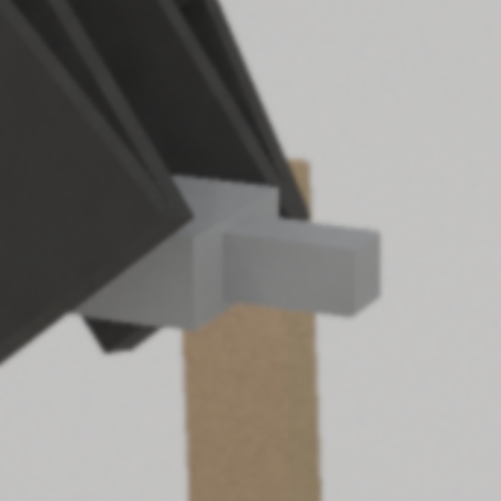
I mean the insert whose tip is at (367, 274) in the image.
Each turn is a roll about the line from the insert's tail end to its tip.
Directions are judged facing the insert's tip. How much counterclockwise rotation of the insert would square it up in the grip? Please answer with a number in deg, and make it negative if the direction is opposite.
-14

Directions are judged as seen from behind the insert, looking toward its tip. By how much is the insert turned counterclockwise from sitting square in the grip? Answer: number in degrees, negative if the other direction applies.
-14

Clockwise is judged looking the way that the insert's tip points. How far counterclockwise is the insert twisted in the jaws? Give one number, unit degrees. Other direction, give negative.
-14
